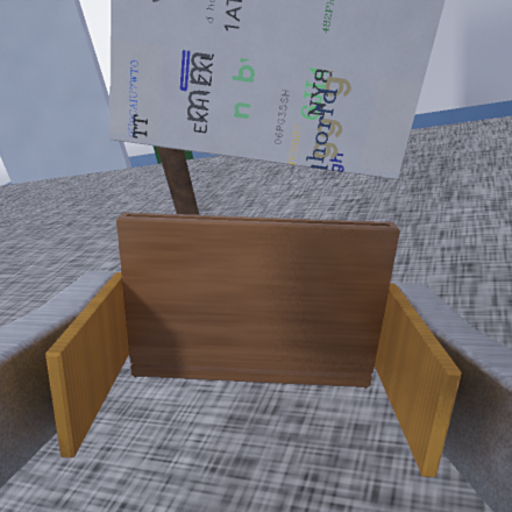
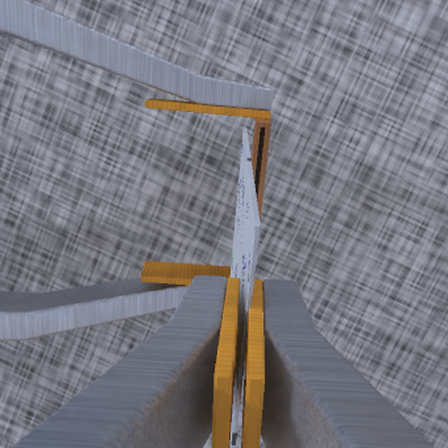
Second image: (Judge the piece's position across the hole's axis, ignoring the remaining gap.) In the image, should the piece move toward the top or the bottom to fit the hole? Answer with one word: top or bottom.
bottom
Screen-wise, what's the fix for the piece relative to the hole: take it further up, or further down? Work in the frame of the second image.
Take it further down on the screen.
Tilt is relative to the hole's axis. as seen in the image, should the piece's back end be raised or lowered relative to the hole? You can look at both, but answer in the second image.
it should be raised.
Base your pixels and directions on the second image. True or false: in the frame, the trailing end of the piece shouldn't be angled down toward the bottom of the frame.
True
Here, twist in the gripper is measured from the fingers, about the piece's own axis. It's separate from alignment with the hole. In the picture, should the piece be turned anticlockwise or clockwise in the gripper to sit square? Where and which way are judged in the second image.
anticlockwise
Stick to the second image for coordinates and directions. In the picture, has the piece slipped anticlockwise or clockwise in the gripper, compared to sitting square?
clockwise
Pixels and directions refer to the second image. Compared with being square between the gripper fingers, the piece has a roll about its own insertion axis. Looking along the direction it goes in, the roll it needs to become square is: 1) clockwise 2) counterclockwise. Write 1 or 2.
2
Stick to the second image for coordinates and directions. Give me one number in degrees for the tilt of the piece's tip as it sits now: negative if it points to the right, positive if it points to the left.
+2°
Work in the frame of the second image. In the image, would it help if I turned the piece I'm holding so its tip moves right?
Yes
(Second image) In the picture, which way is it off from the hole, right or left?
left
